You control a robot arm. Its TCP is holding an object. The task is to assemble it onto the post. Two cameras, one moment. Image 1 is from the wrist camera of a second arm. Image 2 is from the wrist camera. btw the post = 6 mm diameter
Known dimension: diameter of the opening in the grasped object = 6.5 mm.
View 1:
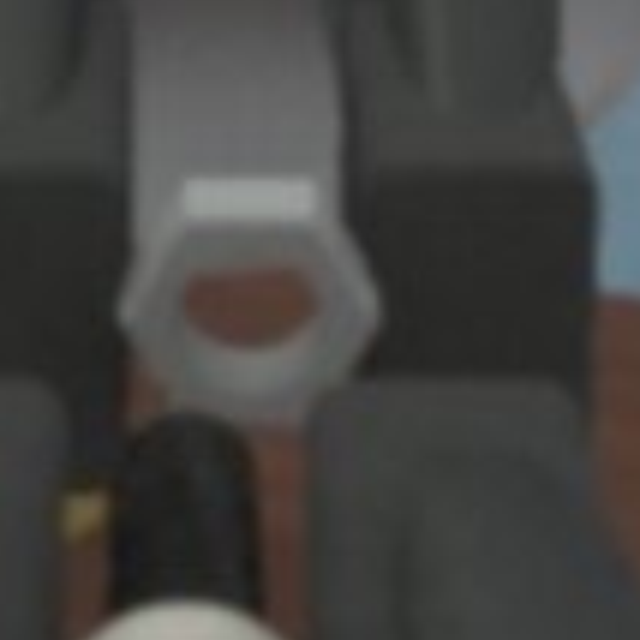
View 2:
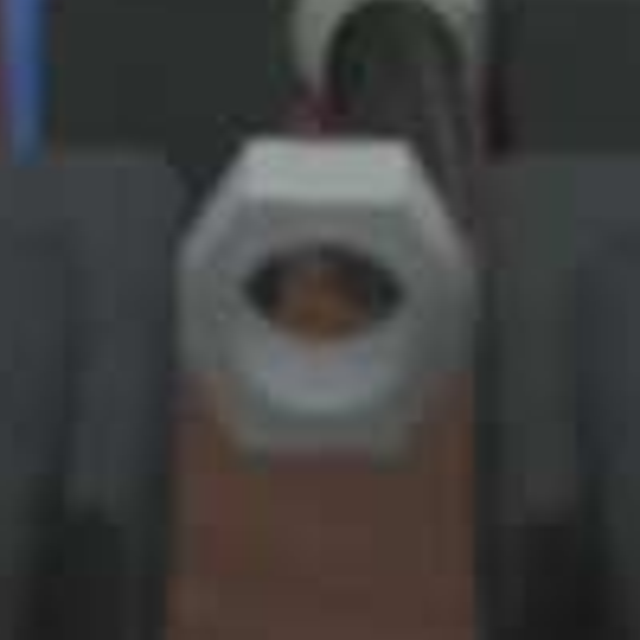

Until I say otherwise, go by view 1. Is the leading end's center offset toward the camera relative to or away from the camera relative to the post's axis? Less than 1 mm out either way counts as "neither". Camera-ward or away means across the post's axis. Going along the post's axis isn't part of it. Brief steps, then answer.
View 1: leading end at x=249, y=324, post at x=185, y=473
View 2: leading end at x=326, y=262, post at x=396, y=251
Let g be the gap along the axis, d the offset away from view 1's camera, and s the offset to the right in view 1
s ≈ 2.8 mm
In view 1 it looks 6.3 mm out along the axis: 0.41 g - 0.91 d + 0.02 s = 6.3
In view 2 it looks 0.3 mm out along the axis: 0.42 g + 0.9 d - 0.06 s = 0.3
Solving: g = 8.0 mm, d = -3.2 mm
Answer: toward
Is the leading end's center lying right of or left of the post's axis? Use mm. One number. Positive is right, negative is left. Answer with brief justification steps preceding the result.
Leading end at x=249, y=324, post at x=185, y=473
Gap along the axis ≈ 8.0 mm
Pushed straight on, it lands at x=252, y=398
Its miss has a component of 69.1 px right
Scale that way ≈ 24.78 px/mm
Offset = 69.1 / 24.78 = 2.8 mm
Answer: 2.8
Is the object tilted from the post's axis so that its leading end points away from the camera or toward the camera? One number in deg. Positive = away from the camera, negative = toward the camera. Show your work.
Leading end at x=249, y=324
10 mm back along its center line: x=249, y=244
If it were straight, that would be at x=245, y=241
The difference has a component of 2.8 px away from the camera
At about 20.75 px/mm, that's 2.8 / 20.75 = 0.1 mm
Its back end leans asin(0.1 / 10) = 1° that way, so its leading end points toward the camera
Answer: -1
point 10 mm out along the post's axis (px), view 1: x=185, y=377
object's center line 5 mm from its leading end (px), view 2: x=322, y=326
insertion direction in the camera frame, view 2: [0.00, -0.26, 0.96]
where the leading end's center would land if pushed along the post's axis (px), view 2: x=327, y=172
